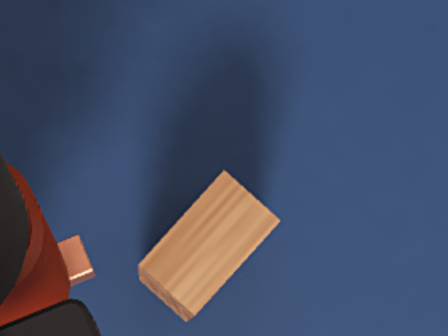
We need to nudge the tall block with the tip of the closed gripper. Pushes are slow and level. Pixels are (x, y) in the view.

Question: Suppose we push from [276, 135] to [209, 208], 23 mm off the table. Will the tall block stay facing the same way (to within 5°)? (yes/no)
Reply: no
